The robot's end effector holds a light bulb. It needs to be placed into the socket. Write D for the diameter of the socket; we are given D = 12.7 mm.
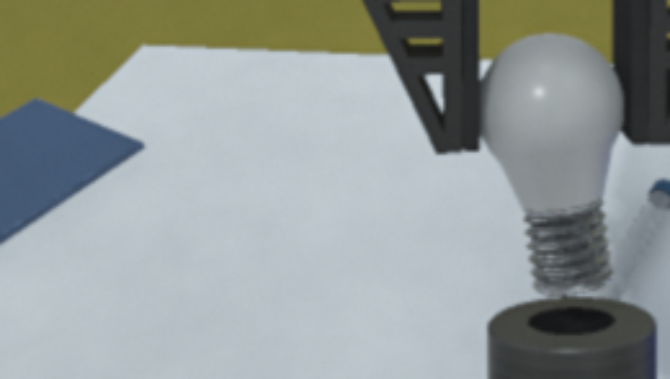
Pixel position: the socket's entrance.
[571, 320]

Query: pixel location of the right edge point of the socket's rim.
[615, 319]

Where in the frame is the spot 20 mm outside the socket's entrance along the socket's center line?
[569, 181]

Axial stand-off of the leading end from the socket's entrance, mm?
6 mm

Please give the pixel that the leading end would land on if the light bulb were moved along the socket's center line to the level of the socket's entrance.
[574, 324]

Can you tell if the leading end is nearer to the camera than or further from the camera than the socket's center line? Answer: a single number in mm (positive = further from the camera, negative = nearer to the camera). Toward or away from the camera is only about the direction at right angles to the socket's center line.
-2

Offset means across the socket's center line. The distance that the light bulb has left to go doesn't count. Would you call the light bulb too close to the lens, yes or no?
Yes

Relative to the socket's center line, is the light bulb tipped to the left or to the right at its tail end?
Left

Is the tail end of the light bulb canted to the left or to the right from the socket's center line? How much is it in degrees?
Left, 7 degrees
